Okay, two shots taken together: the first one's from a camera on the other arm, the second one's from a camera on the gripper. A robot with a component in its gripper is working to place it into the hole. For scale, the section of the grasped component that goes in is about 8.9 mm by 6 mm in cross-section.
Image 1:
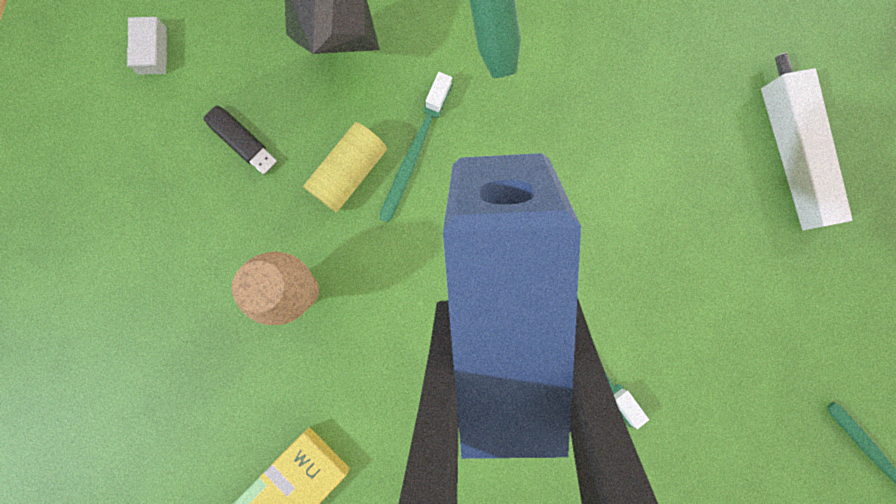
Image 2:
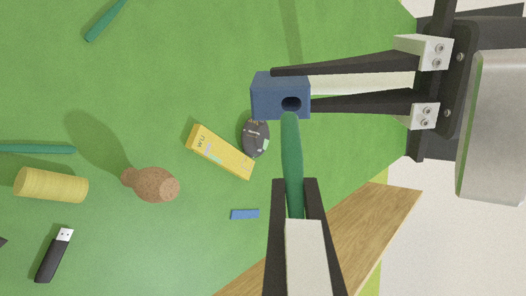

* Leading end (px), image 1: [504, 73]
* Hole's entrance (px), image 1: [506, 191]
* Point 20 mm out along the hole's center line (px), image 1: [504, 55]
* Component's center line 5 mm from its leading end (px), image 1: [498, 37]
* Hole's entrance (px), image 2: [291, 104]
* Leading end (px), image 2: [289, 114]
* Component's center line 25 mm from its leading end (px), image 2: [291, 141]
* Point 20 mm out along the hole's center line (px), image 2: [292, 116]
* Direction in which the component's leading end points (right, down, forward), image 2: [0.03, -0.57, 0.82]
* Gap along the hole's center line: 17.4 mm
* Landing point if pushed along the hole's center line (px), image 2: [288, 104]
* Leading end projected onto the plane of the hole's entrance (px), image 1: [506, 188]
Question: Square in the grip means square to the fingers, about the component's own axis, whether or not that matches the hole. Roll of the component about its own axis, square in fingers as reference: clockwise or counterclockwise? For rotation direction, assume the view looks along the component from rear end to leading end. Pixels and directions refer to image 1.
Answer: Clockwise
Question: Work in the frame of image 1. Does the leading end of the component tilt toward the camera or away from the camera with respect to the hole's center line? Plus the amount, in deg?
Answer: 1.2° away
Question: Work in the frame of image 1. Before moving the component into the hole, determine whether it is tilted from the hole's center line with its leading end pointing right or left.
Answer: Right
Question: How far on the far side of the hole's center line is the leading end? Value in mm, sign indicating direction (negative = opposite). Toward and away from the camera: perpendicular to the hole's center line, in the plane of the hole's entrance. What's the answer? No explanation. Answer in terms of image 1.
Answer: 1.6
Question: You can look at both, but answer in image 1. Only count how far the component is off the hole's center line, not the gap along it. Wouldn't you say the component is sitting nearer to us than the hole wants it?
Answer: No
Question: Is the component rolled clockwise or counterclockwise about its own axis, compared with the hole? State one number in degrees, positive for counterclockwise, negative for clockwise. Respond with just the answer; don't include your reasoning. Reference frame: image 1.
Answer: -5.8
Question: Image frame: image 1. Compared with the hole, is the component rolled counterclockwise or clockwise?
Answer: Clockwise
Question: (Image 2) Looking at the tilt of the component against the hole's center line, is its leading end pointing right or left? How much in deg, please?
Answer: 0.4° left
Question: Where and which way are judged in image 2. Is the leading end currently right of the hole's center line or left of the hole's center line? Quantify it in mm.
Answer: 1.6 mm left
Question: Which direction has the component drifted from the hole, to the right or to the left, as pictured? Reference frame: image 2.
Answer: It has drifted to the left.
